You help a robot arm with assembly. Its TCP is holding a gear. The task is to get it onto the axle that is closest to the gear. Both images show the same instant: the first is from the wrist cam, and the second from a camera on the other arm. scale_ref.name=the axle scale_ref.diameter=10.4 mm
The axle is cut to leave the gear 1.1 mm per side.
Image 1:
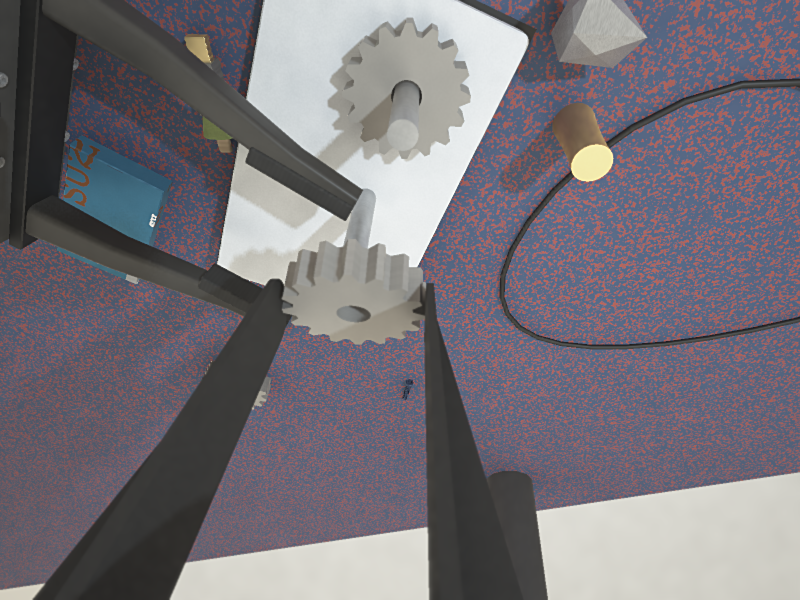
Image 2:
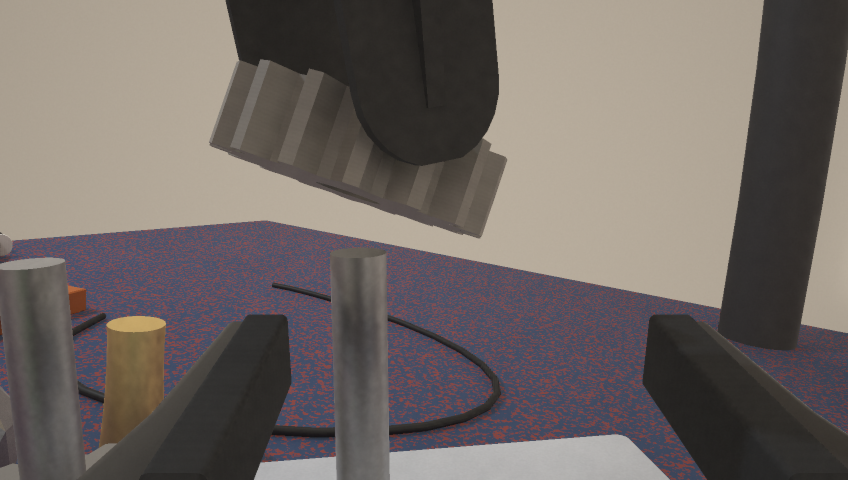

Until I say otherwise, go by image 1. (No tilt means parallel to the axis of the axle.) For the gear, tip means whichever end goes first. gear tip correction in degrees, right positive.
4
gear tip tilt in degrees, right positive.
-4
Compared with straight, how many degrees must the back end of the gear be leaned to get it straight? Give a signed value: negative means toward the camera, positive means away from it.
-21°
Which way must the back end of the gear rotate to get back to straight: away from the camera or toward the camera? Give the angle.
Toward the camera, 21°
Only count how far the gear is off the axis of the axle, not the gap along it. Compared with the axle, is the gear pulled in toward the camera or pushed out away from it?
Pulled in
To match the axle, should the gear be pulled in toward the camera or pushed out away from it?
Pushed out
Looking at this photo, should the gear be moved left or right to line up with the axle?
It should be moved left.
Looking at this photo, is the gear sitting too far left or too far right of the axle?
It's sitting too far right.
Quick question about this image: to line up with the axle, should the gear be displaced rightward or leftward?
It should be displaced leftward.
